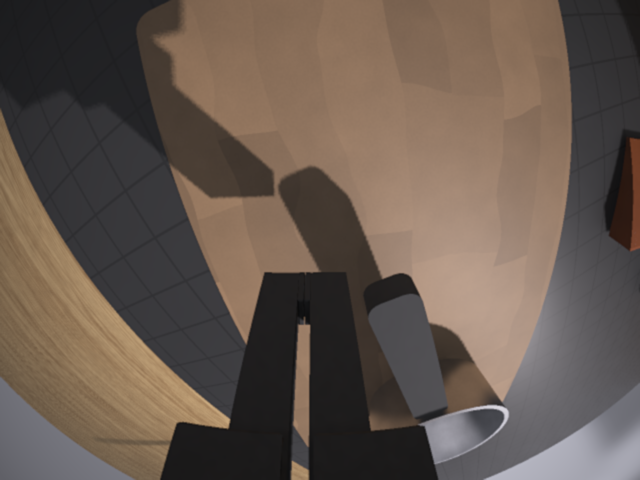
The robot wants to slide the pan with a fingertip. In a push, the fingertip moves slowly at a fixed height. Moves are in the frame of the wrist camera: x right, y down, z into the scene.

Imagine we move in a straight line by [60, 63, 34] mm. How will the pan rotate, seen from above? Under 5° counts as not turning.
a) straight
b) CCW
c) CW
c

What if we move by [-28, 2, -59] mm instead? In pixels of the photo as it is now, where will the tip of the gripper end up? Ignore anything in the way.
[153, 333]

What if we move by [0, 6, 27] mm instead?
[308, 286]

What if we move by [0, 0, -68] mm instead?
[283, 350]

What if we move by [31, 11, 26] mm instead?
[374, 298]

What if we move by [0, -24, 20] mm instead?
[307, 223]

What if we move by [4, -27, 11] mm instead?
[315, 213]
